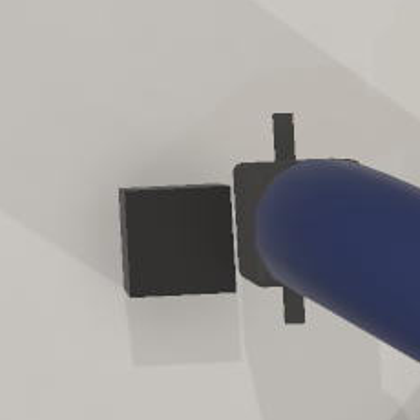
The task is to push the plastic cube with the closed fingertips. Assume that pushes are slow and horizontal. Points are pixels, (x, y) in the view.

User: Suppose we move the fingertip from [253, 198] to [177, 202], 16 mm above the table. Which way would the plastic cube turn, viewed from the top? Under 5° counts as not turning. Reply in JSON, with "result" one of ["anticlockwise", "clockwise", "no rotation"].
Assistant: {"result": "anticlockwise"}
